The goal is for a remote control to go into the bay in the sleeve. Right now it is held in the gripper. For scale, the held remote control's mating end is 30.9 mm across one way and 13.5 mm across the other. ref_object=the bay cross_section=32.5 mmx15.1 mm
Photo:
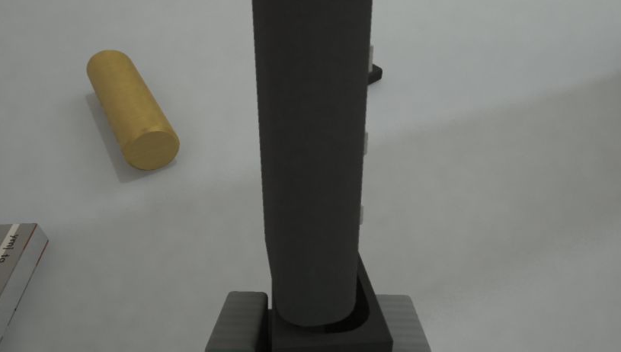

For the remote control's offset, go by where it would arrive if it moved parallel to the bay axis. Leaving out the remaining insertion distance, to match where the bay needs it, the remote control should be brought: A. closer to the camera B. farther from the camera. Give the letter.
B
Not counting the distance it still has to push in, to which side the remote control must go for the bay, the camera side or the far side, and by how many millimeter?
To the far side, 2 mm.
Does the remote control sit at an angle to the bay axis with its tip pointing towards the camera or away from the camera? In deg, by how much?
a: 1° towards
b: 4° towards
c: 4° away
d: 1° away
c
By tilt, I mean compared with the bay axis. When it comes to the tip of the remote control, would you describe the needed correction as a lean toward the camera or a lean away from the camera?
Toward
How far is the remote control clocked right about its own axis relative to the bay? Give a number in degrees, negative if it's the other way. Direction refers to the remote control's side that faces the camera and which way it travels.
6
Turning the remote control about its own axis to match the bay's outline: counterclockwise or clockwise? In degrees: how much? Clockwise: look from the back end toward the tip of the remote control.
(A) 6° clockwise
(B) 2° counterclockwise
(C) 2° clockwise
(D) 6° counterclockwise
A
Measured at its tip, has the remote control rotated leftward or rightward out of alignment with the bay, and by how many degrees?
Rightward, 2°
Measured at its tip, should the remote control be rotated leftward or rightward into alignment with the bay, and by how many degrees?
Leftward, 2°
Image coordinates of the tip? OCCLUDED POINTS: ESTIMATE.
[305, 268]
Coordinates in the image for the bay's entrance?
[320, 274]
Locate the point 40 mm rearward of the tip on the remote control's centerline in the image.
[303, 56]
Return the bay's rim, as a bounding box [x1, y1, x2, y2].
[281, 233, 369, 333]
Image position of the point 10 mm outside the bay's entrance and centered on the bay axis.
[322, 229]
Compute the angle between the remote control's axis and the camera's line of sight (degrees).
52°
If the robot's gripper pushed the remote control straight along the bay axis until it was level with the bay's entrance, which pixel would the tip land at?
[304, 278]
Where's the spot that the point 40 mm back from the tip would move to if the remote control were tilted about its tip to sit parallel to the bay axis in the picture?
[311, 54]
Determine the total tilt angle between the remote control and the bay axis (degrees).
4°
